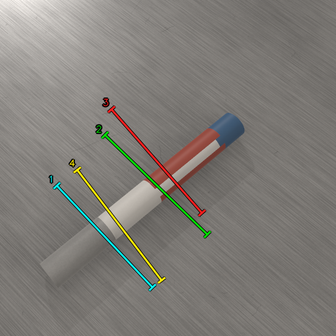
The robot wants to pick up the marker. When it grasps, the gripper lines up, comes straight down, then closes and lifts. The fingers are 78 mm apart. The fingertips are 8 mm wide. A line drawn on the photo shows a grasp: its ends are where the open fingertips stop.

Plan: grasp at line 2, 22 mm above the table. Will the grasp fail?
Yes
